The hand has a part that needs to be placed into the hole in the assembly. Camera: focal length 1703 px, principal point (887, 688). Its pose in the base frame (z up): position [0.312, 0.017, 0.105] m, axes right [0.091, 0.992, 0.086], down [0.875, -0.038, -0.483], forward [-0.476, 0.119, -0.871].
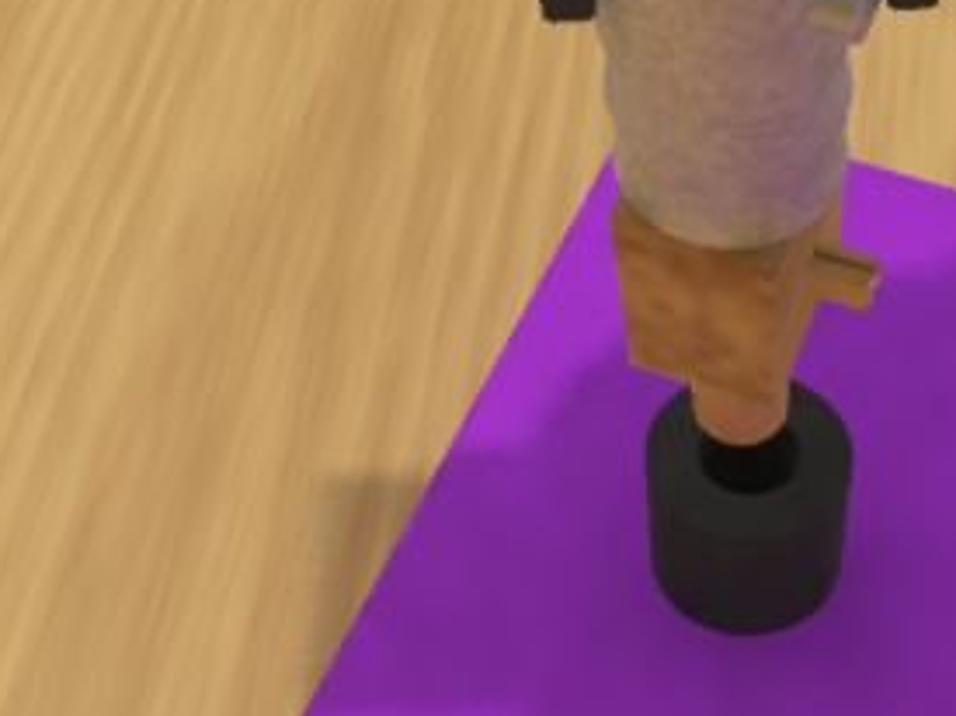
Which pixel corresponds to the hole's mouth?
(749, 452)

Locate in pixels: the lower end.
(741, 405)

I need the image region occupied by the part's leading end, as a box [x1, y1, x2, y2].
[693, 364, 788, 446]

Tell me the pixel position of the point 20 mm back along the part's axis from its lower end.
(733, 207)

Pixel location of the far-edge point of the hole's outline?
(750, 411)

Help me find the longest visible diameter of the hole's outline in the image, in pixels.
104

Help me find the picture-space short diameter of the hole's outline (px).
83

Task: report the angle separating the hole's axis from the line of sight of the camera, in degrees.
37

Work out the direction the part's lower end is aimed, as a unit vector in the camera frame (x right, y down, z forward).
[-0.06, 0.36, 0.93]

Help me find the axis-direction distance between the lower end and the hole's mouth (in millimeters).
4.2

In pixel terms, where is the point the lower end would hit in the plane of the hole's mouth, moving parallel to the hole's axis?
(740, 446)

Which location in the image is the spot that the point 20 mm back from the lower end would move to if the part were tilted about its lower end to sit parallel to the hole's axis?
(745, 168)

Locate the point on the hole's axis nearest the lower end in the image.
(750, 412)

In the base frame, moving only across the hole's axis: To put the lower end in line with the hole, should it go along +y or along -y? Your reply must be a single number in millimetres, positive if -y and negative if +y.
-0.5

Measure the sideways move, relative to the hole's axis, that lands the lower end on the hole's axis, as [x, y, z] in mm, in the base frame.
[0.5, 0.5, 0.0]

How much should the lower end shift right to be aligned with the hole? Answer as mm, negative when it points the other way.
0.6

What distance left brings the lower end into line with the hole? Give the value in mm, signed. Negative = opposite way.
-0.6

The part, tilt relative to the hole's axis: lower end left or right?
right

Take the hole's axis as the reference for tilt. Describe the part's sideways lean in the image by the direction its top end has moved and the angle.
Left, 2°

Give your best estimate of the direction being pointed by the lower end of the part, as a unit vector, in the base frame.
[-0.13, 0.04, -0.99]

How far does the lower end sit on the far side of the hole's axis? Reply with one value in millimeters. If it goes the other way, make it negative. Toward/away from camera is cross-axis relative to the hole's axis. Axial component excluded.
0.5

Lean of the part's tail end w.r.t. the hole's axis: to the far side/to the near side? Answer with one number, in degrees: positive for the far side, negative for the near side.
-8

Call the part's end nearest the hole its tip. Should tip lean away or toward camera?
toward
